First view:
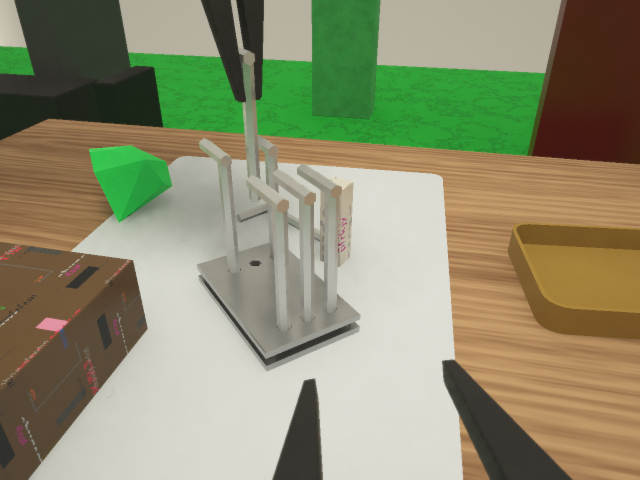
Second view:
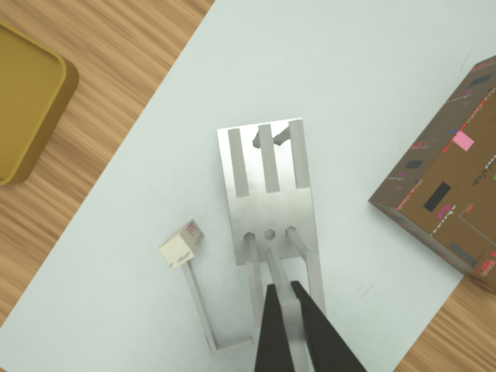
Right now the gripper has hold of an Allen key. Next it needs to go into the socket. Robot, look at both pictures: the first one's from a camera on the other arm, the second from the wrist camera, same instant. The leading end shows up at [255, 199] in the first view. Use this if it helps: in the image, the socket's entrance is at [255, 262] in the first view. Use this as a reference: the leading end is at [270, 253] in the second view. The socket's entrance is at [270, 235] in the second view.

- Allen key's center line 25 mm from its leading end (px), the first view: [252, 161]
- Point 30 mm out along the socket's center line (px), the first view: [252, 222]
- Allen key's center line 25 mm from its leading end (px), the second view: [274, 265]
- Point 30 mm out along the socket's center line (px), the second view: [274, 244]
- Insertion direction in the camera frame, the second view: [-0.01, -0.08, 1.00]
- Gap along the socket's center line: 44.4 mm
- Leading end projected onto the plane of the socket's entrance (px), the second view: [265, 237]
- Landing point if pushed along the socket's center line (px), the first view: [259, 260]
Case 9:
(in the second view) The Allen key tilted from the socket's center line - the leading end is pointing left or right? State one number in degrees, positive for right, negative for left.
0
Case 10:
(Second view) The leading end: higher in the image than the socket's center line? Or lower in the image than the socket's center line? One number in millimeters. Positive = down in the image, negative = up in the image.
2.0
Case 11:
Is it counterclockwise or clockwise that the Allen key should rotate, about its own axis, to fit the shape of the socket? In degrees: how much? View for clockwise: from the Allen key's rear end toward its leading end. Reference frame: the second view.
0 degrees
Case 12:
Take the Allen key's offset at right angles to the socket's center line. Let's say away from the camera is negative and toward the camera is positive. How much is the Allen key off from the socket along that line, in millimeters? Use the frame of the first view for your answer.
-2.9 mm
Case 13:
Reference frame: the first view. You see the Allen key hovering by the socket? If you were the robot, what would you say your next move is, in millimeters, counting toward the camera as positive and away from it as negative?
+2.9 mm
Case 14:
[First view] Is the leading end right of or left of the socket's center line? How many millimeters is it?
2.8 mm right
